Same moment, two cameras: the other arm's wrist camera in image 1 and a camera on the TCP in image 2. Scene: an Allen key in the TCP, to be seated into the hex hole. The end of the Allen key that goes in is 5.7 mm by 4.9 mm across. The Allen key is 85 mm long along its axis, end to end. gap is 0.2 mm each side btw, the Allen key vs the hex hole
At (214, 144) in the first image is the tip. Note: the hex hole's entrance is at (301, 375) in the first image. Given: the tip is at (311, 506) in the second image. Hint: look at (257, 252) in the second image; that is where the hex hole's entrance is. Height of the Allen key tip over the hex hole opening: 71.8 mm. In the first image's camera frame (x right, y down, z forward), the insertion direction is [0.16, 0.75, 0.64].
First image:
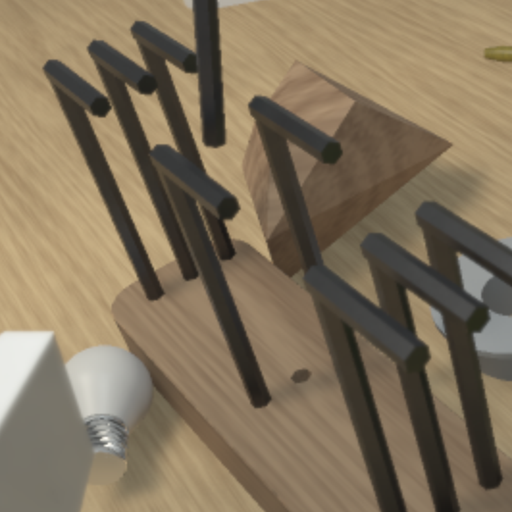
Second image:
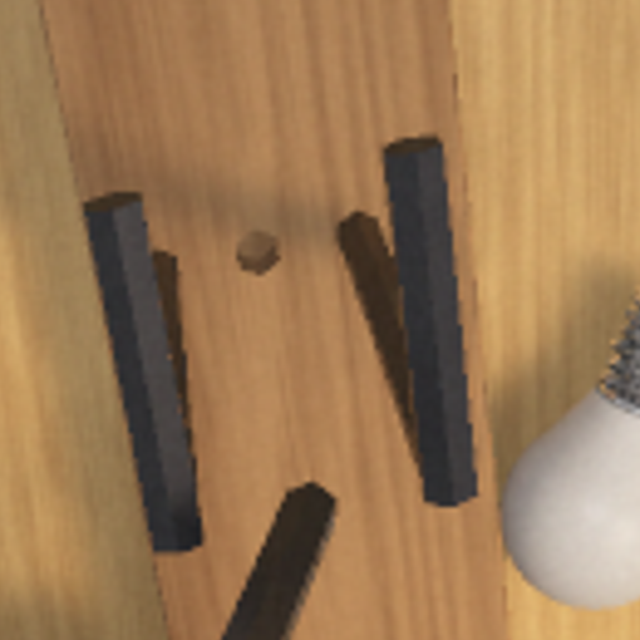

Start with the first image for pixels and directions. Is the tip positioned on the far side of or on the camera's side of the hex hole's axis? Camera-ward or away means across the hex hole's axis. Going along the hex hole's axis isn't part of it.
far side
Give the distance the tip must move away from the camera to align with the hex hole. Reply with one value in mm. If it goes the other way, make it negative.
-3.1
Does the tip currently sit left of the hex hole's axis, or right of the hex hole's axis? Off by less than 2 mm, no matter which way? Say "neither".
neither
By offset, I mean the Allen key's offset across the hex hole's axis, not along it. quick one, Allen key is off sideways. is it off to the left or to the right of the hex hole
to the left
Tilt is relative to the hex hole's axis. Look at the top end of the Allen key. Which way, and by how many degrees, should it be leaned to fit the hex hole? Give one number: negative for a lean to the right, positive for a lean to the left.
+15°
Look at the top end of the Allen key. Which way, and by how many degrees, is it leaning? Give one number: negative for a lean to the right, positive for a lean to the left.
-15°
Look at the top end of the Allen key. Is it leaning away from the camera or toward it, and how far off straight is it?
Away from the camera, 5 degrees
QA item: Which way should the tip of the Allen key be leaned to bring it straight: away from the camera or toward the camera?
The tip should be leaned 5° away from the camera.
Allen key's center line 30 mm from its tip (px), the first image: (205, 12)
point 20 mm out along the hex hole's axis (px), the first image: (281, 320)
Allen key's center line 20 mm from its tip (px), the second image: (269, 607)
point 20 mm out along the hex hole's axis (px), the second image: (268, 302)
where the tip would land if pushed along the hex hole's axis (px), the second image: (262, 279)
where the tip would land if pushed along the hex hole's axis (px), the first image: (294, 370)
